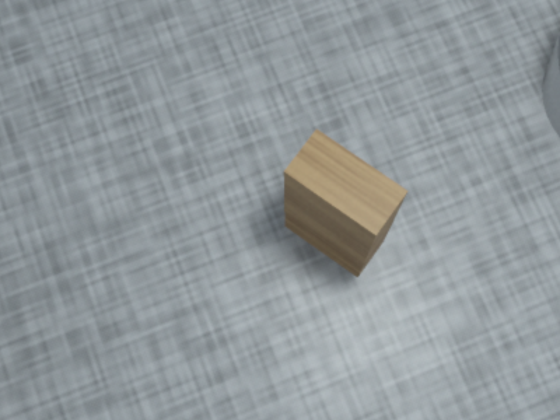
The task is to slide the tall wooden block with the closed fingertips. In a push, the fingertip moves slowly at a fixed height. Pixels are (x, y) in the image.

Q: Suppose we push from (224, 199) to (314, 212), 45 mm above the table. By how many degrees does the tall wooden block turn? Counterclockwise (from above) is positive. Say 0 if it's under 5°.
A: 0
